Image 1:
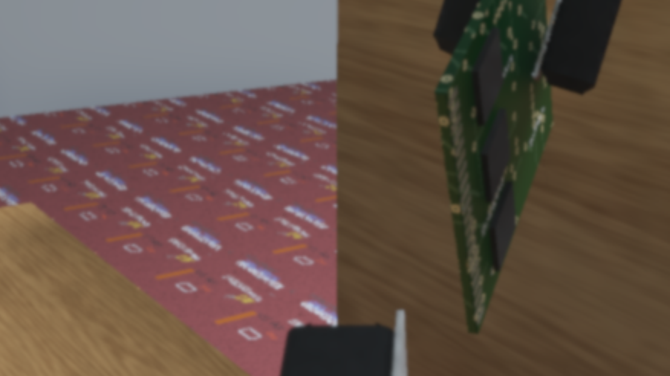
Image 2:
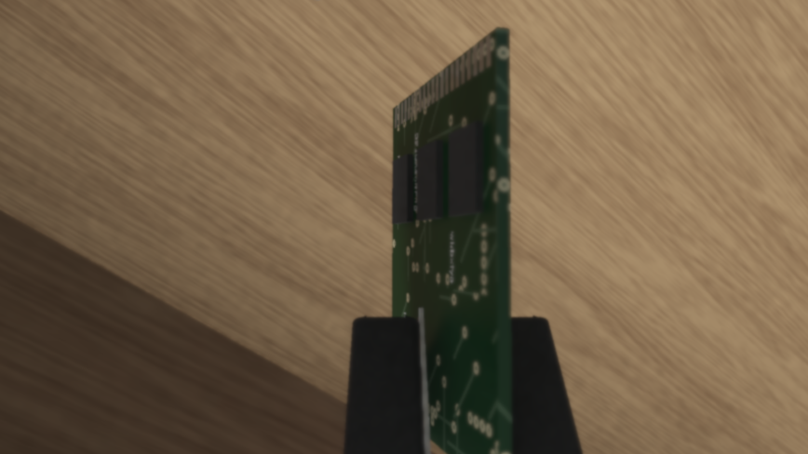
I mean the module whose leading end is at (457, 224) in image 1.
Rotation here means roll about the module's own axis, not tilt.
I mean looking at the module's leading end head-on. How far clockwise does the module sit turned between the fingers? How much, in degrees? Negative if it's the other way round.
-15

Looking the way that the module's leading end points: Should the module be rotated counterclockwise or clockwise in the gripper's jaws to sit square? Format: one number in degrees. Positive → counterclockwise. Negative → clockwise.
+15

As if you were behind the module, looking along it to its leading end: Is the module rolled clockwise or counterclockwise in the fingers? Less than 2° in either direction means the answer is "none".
clockwise

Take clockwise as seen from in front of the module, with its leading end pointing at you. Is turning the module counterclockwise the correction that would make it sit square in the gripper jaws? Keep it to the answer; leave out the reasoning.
no
